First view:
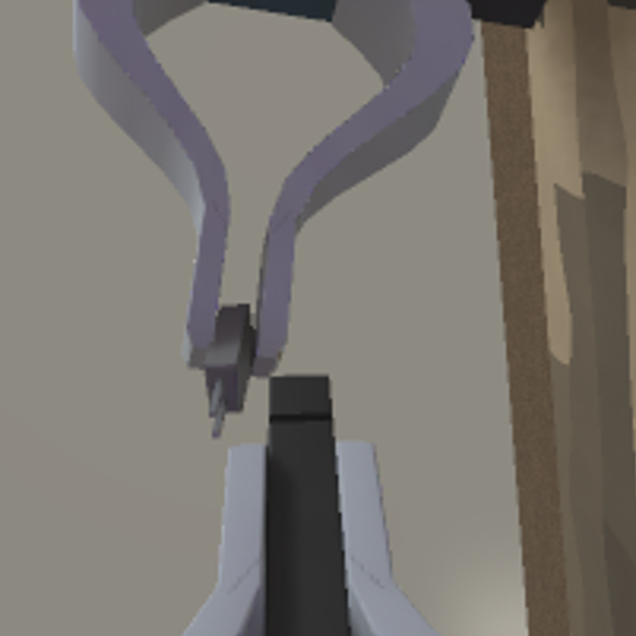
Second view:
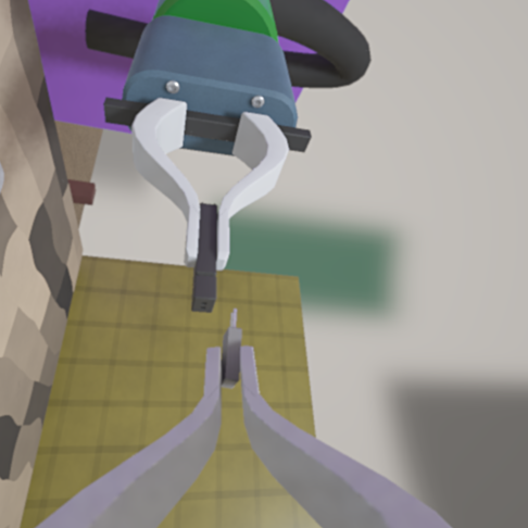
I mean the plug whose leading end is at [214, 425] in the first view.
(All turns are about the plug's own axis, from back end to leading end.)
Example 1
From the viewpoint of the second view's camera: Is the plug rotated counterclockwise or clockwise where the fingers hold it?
clockwise

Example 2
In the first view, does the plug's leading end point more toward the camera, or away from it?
toward

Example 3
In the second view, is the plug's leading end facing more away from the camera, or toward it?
away
